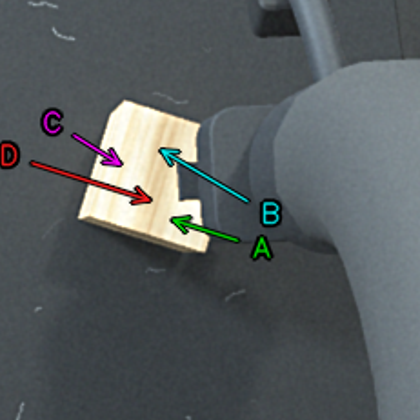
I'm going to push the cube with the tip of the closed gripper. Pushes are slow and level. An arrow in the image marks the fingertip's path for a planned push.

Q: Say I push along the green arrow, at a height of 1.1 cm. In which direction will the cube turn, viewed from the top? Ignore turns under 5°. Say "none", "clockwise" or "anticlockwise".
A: clockwise
